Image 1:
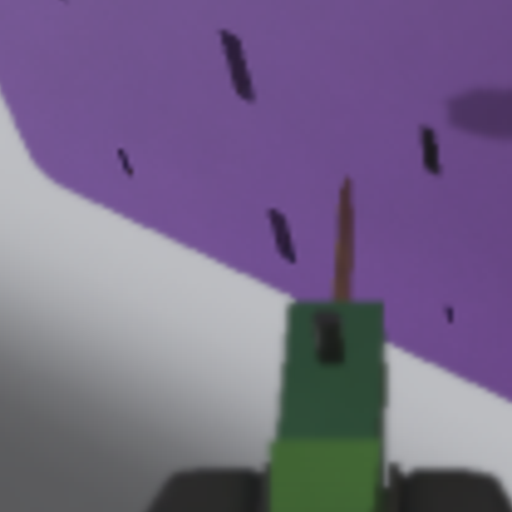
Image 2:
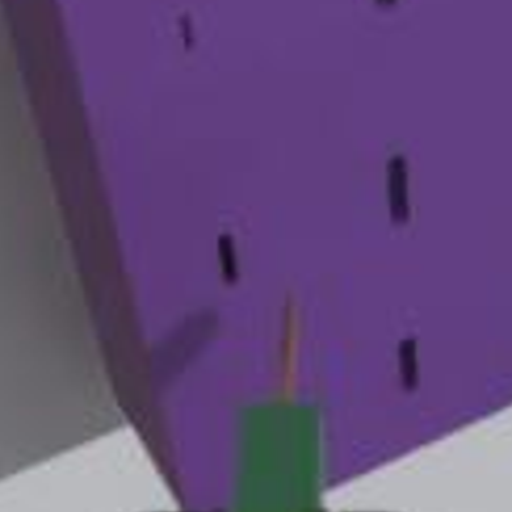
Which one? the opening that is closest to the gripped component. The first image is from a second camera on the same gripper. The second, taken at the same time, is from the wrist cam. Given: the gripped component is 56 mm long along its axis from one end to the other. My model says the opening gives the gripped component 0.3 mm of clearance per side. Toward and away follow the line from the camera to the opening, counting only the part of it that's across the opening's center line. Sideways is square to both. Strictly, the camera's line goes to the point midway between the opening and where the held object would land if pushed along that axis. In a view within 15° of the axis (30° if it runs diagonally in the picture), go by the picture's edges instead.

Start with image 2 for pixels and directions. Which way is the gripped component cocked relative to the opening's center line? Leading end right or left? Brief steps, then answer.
Leading end at [291, 306]
20 mm back along its center line: [281, 478]
If it were straight, that would be at [390, 439]
The difference has a component of 110.5 px left
At about 11.15 px/mm, that's 110.5 / 11.15 = 9.9 mm
Its rear end leans asin(9.9 / 20) = 30° that way, so its leading end points right
Answer: Right

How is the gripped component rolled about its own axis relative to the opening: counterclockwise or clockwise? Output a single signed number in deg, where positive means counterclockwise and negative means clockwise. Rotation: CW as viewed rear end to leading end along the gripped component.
-1

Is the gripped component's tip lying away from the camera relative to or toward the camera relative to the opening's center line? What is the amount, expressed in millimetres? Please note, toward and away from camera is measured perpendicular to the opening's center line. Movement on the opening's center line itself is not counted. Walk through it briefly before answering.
Image 2: leading end at [291, 306], opening at [228, 259]
Image 1: leading end at [348, 190], opening at [430, 151]
Let g be the gap along the axis, d the offset away from image 2's camera, and s the offset to the right in image 2
s ≈ 2.4 mm
In image 2 it looks 7.3 mm out along the axis: 0.71 g + 0.71 d - 0.01 s = 7.3
In image 1 it looks 6.4 mm out along the axis: 0.88 g - 0.35 d + 0.33 s = 6.4
Solving: g = 7.5 mm, d = 2.8 mm
Answer: Away, 2.8 mm

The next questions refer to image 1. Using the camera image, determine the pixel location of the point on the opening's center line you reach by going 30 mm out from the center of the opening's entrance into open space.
[233, 436]

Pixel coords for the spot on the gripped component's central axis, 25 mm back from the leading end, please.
[332, 454]

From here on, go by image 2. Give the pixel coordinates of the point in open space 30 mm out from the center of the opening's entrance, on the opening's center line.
[371, 459]

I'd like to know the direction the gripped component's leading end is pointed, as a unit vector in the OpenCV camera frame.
[0.00, -0.80, 0.61]

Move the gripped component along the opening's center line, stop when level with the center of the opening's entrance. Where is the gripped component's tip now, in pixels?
[258, 261]

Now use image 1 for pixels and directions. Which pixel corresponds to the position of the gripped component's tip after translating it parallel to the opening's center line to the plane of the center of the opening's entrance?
[396, 123]

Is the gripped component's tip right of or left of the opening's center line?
Left
